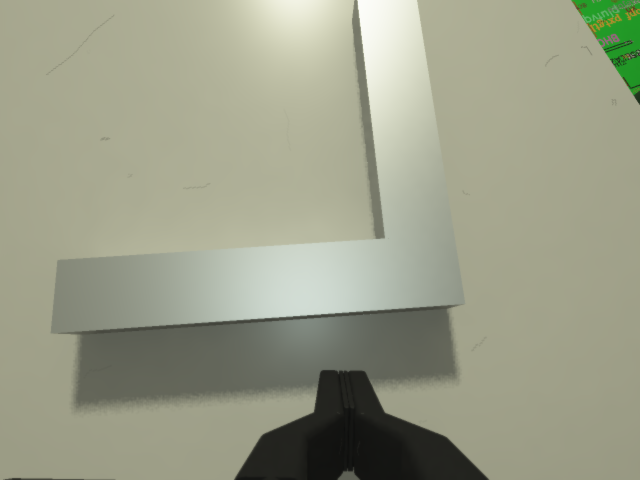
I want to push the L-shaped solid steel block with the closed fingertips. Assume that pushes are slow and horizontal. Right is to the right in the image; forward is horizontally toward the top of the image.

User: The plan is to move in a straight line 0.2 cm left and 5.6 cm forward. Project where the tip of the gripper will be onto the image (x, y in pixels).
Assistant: [335, 238]

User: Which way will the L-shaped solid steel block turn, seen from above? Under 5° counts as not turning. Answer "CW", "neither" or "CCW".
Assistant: neither
